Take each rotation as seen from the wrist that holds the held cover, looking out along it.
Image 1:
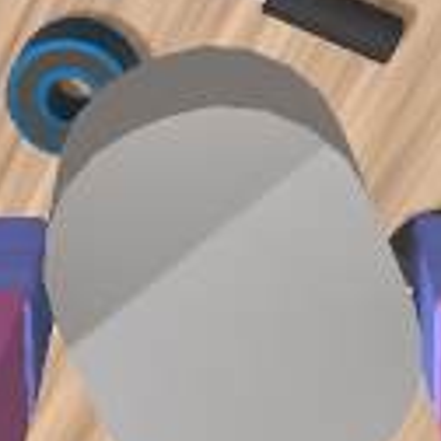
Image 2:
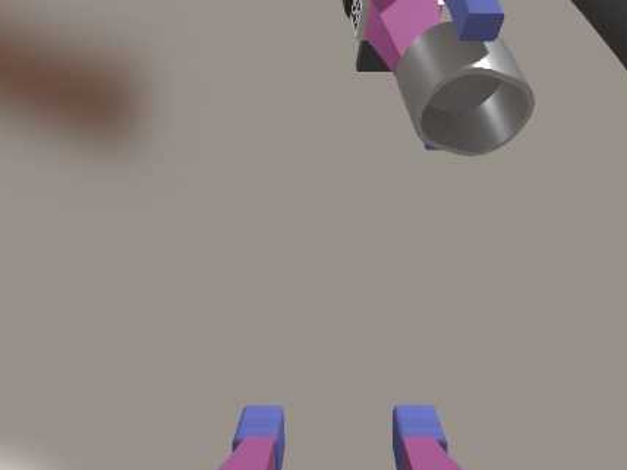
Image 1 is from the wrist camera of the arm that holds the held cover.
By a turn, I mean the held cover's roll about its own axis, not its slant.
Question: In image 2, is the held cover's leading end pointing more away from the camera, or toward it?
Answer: toward
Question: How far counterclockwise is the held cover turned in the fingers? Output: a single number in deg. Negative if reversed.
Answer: 21
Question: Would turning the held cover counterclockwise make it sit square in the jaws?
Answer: no
